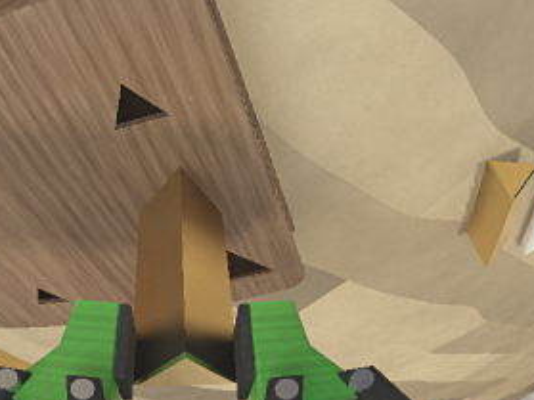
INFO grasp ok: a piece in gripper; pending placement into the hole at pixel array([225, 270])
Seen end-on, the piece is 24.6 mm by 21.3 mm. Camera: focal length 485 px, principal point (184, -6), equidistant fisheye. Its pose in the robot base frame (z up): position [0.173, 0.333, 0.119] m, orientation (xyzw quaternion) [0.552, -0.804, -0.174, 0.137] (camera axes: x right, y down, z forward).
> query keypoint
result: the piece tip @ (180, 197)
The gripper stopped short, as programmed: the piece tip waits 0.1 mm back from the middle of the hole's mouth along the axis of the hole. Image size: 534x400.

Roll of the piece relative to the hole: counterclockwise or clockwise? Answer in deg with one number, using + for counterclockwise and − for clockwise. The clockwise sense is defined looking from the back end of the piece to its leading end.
-19
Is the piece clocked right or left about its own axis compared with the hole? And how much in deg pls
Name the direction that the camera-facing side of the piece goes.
19° right
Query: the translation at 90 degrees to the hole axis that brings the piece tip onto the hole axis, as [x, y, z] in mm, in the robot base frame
[-44.8, 0.3, 0.0]
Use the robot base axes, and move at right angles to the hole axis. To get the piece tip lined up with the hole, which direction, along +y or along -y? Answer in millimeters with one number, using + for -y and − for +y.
-0.3
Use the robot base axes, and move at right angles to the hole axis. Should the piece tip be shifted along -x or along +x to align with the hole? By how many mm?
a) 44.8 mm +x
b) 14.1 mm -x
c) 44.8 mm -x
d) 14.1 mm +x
c
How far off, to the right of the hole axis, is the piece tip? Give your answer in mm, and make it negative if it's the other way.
-12.6
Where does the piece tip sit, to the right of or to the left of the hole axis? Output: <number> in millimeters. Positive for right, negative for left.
-12.6
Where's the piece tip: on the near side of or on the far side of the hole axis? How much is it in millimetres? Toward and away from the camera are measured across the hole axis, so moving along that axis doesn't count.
43.0 mm to the near side
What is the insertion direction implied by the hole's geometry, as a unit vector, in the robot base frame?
[0.00, 0.00, -1.00]
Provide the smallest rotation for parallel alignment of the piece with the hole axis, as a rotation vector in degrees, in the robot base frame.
[0, 0, 0]
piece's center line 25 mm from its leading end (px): (182, 269)
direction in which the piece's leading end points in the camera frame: [-0.03, -0.43, 0.90]
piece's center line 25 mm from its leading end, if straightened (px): (182, 269)
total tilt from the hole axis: 0°
